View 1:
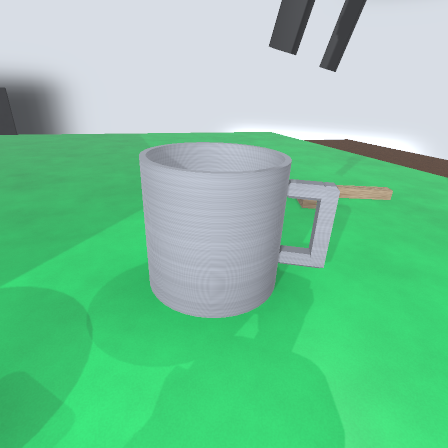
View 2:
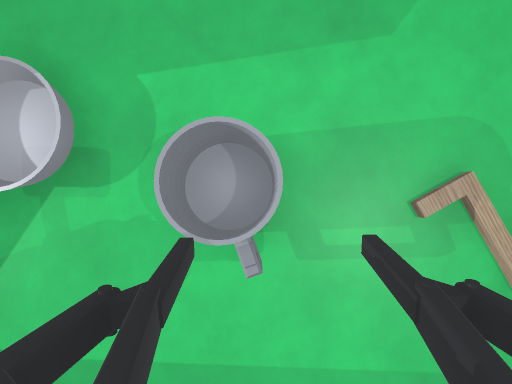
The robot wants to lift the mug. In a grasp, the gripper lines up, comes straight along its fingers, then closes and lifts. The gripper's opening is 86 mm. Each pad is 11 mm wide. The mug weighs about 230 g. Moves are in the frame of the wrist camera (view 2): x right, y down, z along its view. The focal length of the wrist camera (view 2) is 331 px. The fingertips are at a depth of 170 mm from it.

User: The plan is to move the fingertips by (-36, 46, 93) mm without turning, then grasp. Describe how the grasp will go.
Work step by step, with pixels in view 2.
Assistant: Open fingertips: (170, 286) and (278, 284)
Their height above the table: 39 mm
Way in: clear.
Between the pads: nothing. They close 7 mm to the side of it.
Answer: The fingers miss it, and close on air.
